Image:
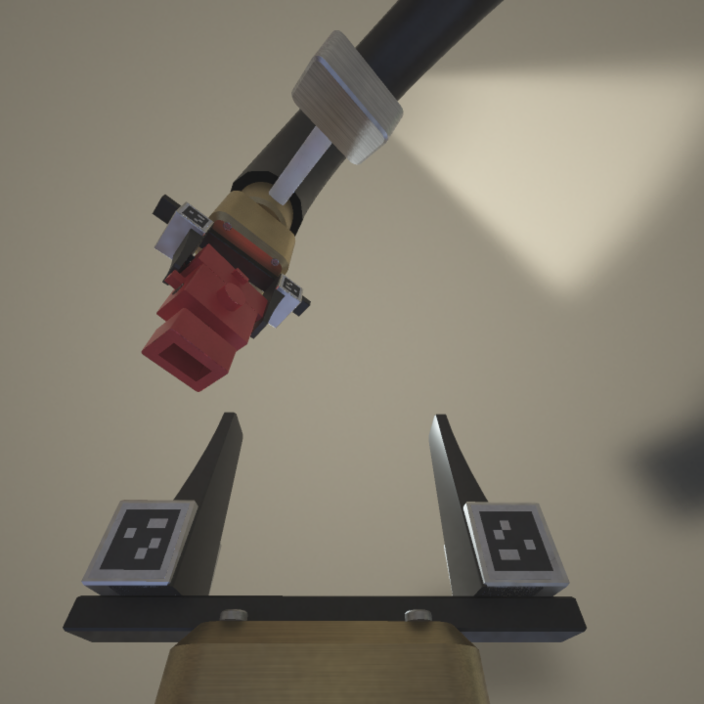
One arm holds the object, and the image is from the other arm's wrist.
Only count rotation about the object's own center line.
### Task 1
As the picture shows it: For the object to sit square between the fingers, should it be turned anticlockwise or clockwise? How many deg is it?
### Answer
11.1 degrees anticlockwise
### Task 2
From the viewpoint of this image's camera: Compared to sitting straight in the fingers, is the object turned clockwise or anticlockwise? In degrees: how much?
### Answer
11.1 degrees clockwise
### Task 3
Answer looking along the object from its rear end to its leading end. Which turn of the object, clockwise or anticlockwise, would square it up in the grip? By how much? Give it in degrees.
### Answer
11.1 degrees clockwise
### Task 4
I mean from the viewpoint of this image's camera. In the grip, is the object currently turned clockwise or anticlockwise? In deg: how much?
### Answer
11.1 degrees clockwise
